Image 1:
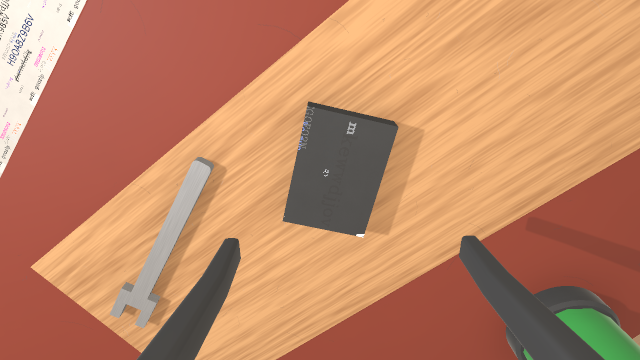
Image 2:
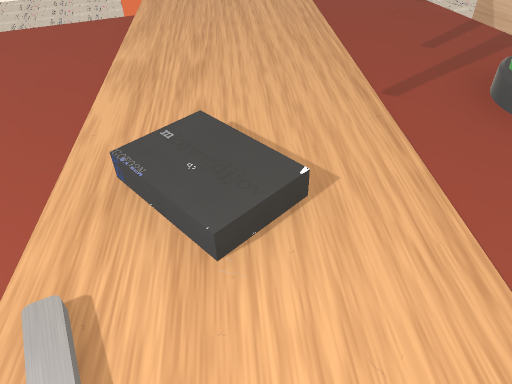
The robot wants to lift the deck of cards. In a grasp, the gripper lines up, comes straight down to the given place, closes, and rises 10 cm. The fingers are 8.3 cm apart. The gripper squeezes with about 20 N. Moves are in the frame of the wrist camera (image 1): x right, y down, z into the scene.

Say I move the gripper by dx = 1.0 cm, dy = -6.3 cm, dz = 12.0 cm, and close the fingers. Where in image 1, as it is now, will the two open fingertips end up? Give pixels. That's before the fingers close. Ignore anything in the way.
(291, 128) and (407, 127)

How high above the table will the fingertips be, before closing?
0.5 cm

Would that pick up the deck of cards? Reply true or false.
true

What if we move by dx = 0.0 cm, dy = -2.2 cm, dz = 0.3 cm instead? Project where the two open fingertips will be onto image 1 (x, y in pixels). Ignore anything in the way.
(241, 192) and (456, 189)

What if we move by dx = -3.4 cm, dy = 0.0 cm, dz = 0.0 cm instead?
(149, 249) and (369, 247)

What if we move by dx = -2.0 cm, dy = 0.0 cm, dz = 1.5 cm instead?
(199, 242) and (398, 240)

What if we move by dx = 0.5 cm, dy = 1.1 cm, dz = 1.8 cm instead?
(260, 267) and (455, 265)

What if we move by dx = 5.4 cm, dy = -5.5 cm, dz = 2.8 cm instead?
(371, 116) and (554, 114)

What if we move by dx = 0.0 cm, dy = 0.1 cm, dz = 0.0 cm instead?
(239, 253) and (460, 251)

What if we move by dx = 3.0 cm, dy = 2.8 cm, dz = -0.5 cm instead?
(320, 329) and (548, 327)
